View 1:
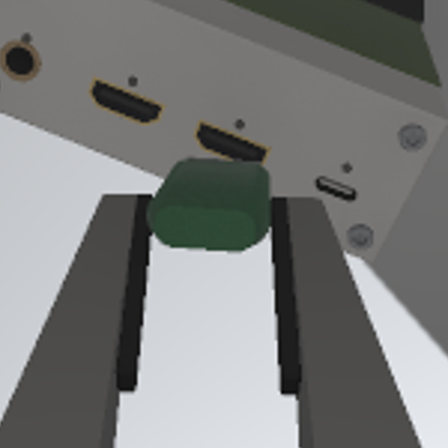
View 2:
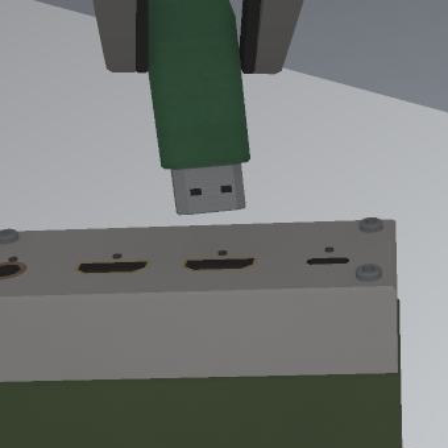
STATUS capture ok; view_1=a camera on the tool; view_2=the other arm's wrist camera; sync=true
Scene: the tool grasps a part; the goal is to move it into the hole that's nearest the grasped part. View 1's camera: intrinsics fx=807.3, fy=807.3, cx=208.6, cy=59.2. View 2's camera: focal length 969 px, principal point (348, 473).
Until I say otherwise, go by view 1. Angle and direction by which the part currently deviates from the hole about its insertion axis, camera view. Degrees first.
19° counterclockwise
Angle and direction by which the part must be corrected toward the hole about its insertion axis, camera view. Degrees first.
19° clockwise
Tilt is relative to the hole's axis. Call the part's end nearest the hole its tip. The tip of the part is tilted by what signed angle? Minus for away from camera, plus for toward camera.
-16°
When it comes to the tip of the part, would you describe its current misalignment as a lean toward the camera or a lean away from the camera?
Away
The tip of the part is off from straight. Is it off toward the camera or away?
away
